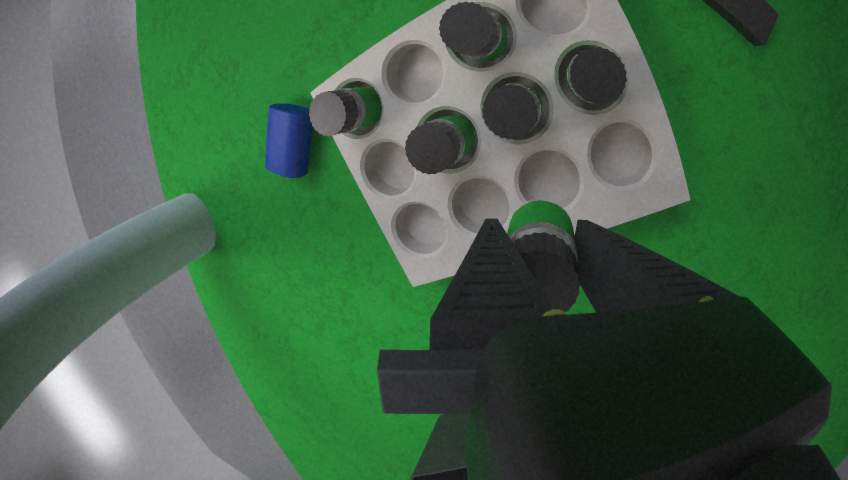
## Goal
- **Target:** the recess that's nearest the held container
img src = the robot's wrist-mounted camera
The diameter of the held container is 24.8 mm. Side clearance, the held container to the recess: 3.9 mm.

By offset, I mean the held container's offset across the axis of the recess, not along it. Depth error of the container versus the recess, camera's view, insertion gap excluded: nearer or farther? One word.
farther

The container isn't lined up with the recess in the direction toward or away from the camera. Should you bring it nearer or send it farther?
Nearer

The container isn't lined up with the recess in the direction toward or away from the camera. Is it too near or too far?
Too far

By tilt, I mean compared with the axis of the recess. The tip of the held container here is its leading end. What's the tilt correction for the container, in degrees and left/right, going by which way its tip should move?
3° right

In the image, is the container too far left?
Yes
